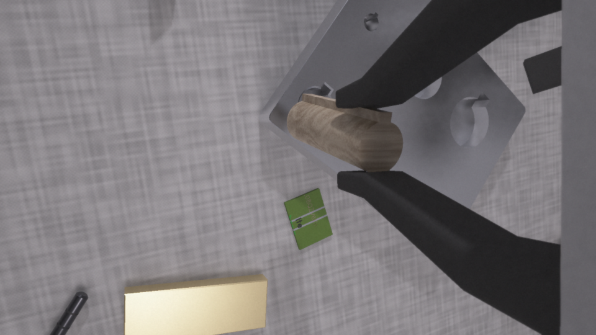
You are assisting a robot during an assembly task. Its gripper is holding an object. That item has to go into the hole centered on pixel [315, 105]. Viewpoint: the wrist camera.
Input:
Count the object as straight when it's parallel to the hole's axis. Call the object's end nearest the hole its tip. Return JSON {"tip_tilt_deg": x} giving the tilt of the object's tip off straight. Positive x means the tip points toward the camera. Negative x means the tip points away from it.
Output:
{"tip_tilt_deg": 4}
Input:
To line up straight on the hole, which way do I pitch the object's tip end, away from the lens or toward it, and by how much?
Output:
Away from the lens, 4°
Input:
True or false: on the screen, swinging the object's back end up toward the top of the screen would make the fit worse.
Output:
False
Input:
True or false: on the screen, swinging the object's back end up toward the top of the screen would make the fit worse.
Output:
False
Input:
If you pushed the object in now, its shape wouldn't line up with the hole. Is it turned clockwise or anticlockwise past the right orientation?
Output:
It's turned anticlockwise past it.
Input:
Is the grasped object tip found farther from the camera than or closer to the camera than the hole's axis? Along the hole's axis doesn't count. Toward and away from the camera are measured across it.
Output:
Closer
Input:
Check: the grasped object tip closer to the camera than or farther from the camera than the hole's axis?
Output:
Closer
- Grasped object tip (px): (305, 120)
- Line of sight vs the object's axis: 30°
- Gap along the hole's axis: 23.4 mm
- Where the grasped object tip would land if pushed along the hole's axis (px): (287, 120)
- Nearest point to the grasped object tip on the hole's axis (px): (336, 104)
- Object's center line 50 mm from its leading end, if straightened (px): (359, 120)
